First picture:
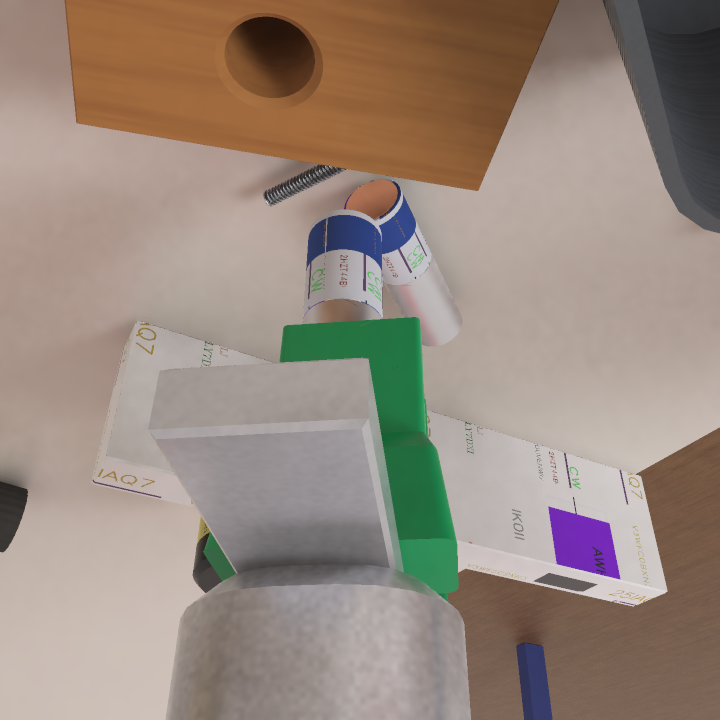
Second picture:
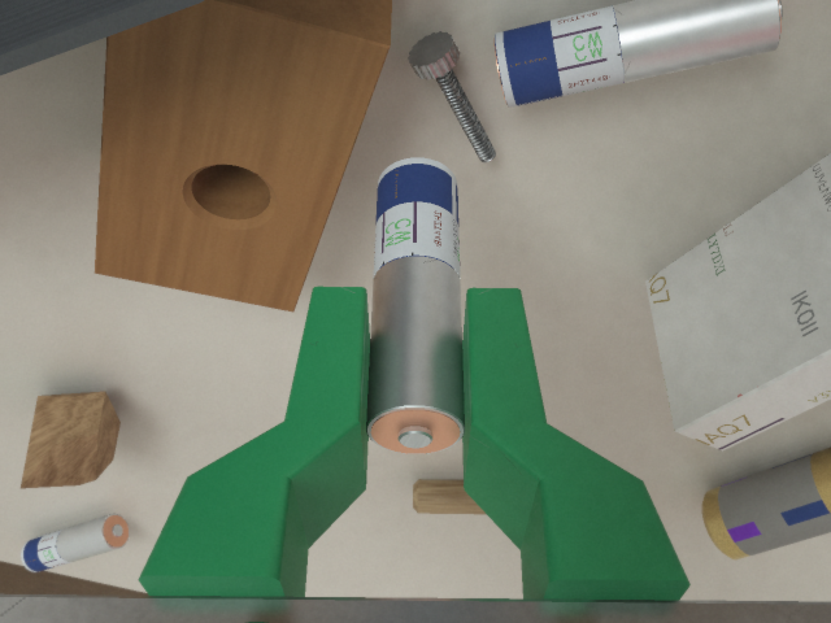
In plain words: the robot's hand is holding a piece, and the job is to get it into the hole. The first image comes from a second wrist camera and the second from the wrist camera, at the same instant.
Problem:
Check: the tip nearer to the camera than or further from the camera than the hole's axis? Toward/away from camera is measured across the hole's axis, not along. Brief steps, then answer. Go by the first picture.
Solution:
The first picture: tip at (345, 235), hole at (269, 64)
The second picture: tip at (417, 185), hole at (230, 198)
Let g be the gap along the axis, d the offset away from the first picture's camera, and s the offset to the right in the first picture
s ≈ 15.6 mm
In the first picture it looks 28.4 mm out along the axis: 0.55 g + 0.83 d - 0.09 s = 28.4
In the second picture it looks -9.0 mm out along the axis: 0.73 g - 0.05 d - 0.68 s = -9.0
Solving: g = 4.5 mm, d = 33.0 mm
So: Further

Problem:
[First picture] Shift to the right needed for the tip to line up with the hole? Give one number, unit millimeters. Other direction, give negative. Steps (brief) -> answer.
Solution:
Tip at (345, 235), hole at (269, 64)
Gap along the axis ≈ 4.4 mm
Pushed straight in, it lands at (345, 219)
Its miss has a component of 86.2 px to the right
Scale that way ≈ 5.54 px/mm
Offset = 86.2 / 5.54 = 15.6 mm
So: -15.6

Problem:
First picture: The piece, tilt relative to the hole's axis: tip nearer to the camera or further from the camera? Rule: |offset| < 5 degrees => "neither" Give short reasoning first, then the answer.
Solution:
If it were straight, the piece would be seen about 44° from end-on
It's seen about 44° from end-on
Its tail end leans 44 - 44 = 0°
So: neither
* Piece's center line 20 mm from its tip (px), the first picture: (343, 314)
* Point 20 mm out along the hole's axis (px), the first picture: (258, 141)
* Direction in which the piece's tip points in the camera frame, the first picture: [0.01, -0.80, 0.60]
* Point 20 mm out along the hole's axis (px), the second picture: (214, 280)
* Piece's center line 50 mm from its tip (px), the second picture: (415, 433)
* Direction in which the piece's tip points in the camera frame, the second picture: [0.01, -0.80, 0.60]
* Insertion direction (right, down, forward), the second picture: [0.01, -0.80, 0.60]
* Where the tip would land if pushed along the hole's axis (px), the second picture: (417, 168)

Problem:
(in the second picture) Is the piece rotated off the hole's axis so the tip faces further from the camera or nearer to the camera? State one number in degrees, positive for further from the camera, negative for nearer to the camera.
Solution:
0

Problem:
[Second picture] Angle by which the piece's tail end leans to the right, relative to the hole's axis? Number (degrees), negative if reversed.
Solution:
0

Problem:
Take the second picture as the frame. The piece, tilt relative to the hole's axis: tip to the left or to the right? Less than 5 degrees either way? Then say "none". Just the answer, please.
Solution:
none
